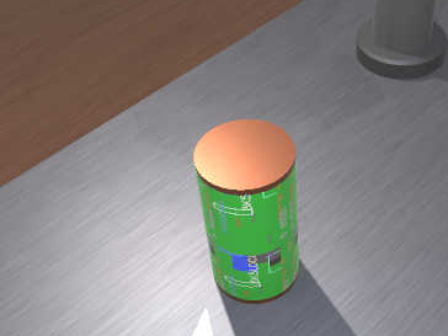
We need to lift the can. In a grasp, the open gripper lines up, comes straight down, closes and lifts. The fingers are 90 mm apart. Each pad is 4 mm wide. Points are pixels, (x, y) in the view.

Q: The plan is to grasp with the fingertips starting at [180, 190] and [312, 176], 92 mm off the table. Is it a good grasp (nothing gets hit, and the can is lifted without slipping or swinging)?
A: Yes.
